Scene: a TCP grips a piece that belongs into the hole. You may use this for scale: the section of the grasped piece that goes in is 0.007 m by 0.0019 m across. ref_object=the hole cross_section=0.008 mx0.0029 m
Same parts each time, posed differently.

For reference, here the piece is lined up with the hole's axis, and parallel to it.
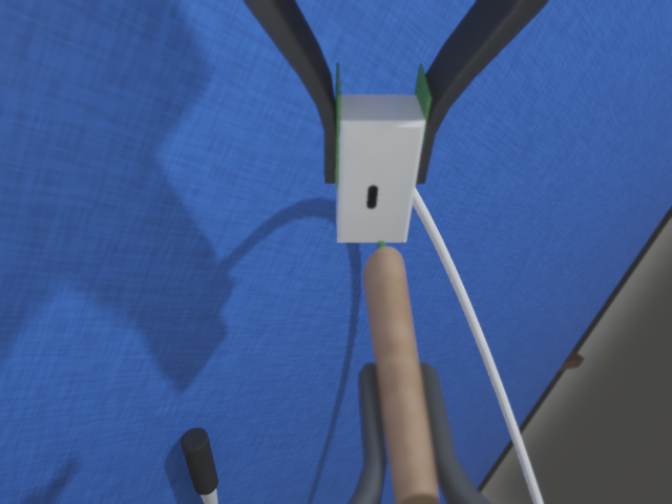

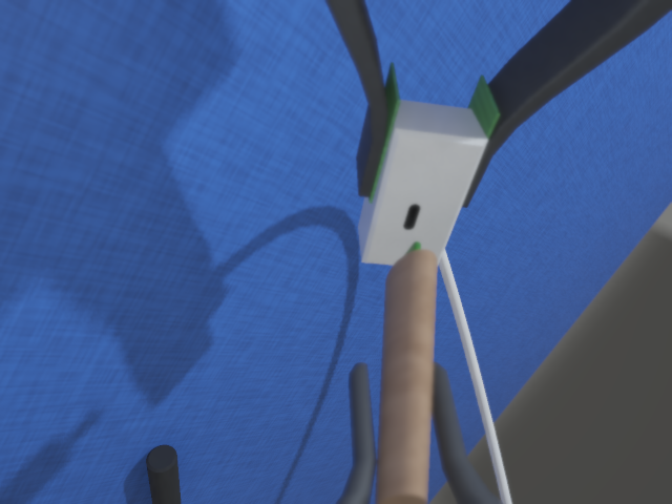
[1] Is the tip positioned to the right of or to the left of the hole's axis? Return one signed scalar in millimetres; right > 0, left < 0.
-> -1.8

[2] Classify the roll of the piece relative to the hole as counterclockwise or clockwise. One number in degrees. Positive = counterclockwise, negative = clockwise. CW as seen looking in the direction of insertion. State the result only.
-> -14.3

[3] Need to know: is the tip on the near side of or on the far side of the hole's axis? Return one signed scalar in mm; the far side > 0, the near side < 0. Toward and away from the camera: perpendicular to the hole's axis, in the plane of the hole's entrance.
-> +3.8

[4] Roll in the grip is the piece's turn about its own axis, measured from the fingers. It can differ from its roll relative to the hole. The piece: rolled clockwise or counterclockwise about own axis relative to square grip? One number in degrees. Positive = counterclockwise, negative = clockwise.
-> -21.4

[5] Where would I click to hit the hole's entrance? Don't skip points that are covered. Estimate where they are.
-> (411, 217)

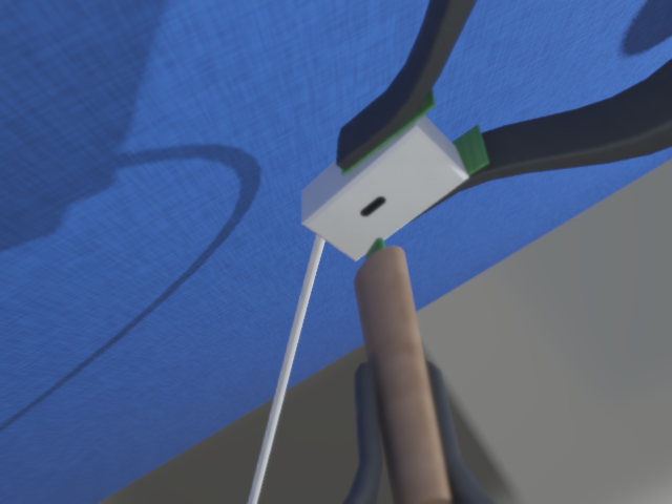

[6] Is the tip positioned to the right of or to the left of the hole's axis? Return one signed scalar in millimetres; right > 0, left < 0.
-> -1.2

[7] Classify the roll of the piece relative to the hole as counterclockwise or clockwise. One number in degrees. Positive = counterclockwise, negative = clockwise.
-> +19.6

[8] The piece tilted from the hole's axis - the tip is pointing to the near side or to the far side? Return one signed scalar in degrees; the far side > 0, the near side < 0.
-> -1.7

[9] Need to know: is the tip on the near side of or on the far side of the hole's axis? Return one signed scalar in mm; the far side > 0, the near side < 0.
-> +0.9

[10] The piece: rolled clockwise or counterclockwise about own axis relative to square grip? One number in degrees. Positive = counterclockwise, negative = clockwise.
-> -23.7

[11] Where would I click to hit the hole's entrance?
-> (372, 206)

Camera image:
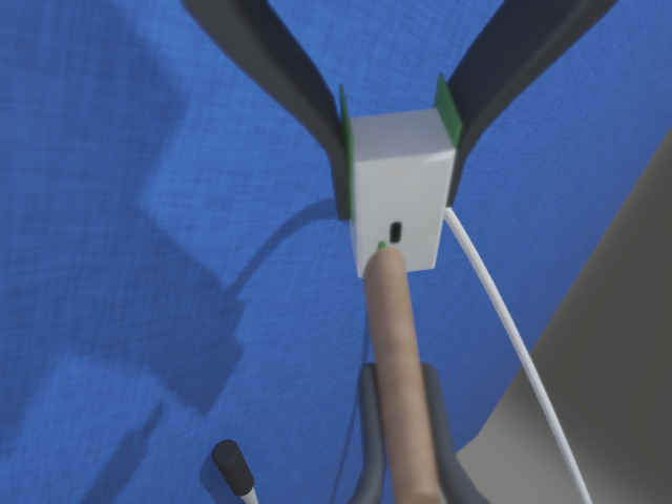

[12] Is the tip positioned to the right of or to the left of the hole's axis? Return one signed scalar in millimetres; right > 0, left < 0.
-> -4.5

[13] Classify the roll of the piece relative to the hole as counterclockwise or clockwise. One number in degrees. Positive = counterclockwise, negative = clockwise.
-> -8.9

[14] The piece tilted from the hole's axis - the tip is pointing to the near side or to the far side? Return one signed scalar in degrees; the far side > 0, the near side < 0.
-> +9.4

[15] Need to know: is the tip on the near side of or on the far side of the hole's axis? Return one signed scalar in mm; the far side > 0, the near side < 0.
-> +1.9

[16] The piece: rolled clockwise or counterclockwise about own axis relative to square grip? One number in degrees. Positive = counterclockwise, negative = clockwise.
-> -4.0

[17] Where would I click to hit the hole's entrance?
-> (395, 232)

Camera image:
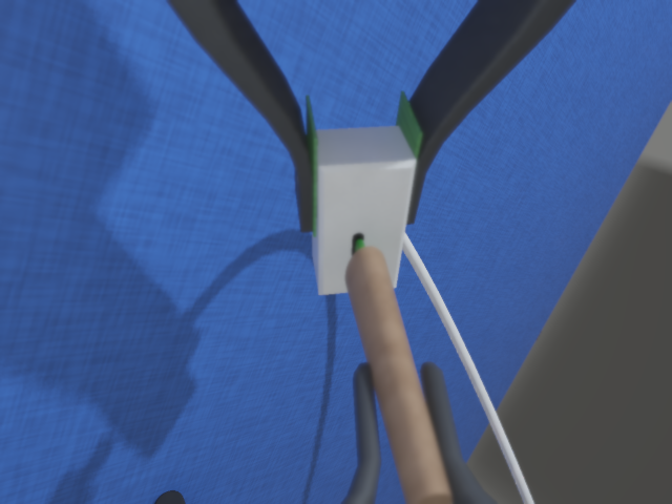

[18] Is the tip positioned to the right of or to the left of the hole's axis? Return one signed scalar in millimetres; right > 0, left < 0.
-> +0.1

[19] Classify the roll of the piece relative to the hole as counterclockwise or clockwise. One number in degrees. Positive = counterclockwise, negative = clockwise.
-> 0.0

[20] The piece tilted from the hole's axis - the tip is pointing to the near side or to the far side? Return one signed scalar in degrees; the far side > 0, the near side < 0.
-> -0.4

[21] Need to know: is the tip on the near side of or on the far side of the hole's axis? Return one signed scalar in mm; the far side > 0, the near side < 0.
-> +0.5

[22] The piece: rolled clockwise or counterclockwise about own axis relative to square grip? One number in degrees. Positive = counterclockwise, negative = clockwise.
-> -0.1

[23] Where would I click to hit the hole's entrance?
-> (357, 245)

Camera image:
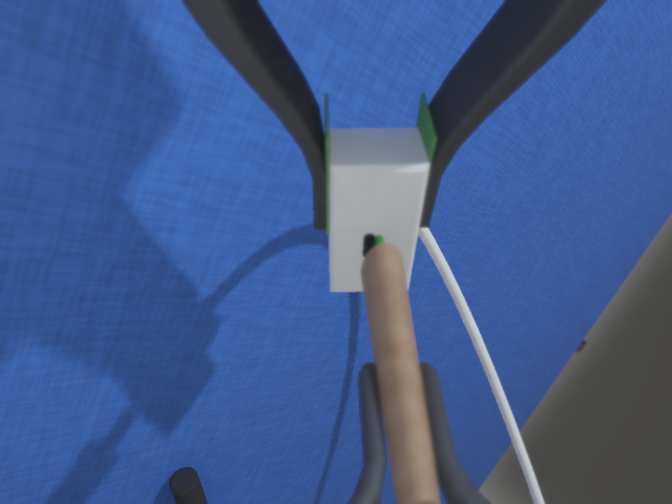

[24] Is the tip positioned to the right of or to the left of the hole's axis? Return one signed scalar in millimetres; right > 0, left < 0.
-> +2.2

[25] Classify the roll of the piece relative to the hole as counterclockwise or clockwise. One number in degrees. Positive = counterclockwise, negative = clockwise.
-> -0.8

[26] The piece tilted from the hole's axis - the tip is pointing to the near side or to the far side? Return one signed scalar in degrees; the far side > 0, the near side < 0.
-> -2.3

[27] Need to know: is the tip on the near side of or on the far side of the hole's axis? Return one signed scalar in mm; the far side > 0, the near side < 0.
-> -0.8

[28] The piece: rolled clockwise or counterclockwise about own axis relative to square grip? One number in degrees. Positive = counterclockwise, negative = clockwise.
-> 0.0

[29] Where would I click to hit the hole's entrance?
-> (368, 246)
